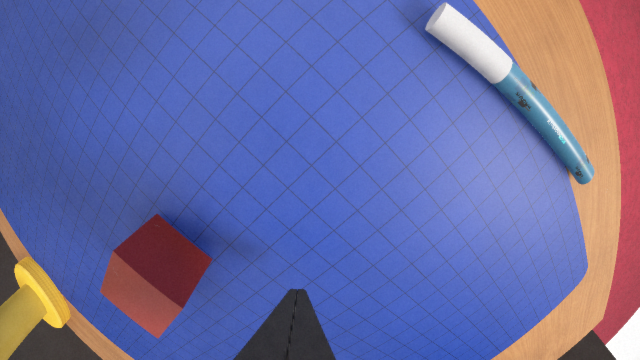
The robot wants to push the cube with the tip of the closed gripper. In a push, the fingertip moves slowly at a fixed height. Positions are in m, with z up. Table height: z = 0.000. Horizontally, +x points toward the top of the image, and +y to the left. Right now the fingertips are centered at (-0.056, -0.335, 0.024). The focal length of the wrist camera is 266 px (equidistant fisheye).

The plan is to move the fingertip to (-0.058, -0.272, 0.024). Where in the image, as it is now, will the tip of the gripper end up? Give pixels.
(179, 283)

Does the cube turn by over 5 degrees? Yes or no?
No

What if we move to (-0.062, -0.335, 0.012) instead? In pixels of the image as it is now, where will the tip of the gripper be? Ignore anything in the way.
(300, 286)
